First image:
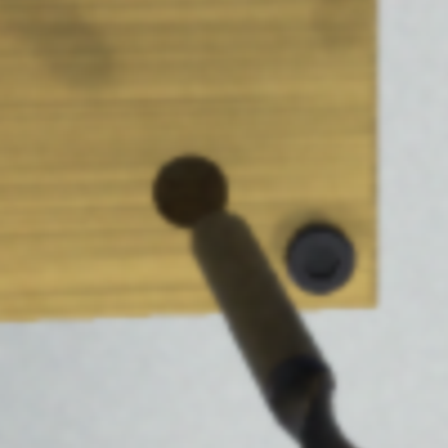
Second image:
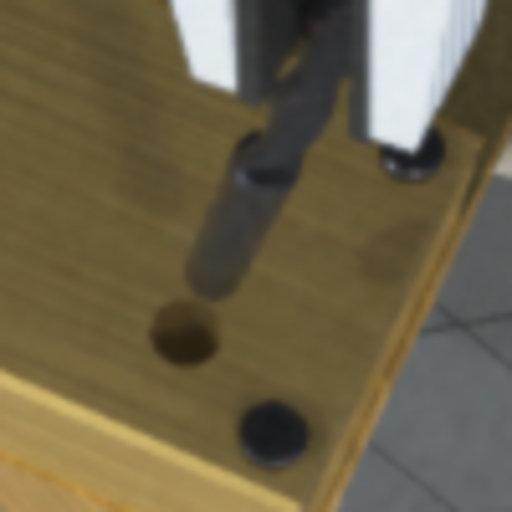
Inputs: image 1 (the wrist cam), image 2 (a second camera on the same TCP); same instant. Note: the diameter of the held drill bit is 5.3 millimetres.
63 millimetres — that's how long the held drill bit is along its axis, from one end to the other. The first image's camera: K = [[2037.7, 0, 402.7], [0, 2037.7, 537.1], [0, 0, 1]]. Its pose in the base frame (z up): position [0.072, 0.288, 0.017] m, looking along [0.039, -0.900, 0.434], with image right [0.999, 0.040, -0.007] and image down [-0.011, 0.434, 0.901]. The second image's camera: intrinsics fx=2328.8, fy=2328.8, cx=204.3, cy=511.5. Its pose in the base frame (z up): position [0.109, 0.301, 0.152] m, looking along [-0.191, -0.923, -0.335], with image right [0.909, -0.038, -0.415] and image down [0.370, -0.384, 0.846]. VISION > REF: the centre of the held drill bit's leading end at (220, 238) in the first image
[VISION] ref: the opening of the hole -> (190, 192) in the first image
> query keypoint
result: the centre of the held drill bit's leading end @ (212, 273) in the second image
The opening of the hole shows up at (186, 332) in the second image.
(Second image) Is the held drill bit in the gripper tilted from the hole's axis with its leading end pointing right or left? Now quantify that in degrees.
6 degrees left

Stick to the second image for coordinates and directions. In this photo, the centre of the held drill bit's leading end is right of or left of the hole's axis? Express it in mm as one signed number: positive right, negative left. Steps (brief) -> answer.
Leading end at (212, 273), hole at (186, 332)
Gap along the axis ≈ 13.9 mm
Pushed straight in, it lands at (204, 340)
Its miss has a component of 18.6 px right
Scale that way ≈ 10.96 px/mm
Offset = 18.6 / 10.96 = 1.7 mm
Answer: +1.7

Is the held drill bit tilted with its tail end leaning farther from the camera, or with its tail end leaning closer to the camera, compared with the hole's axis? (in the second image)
Closer
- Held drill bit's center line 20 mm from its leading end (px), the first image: (275, 342)
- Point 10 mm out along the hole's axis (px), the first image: (196, 225)
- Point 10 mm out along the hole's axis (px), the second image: (191, 284)
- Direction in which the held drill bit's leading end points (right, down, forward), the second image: [-0.14, 0.20, 0.97]
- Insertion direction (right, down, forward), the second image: [-0.05, 0.35, 0.94]
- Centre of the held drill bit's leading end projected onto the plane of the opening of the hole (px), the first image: (211, 191)

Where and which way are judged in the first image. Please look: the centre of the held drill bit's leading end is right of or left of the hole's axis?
Right

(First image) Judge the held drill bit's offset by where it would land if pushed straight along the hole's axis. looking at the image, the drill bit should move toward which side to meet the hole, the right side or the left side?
the left side
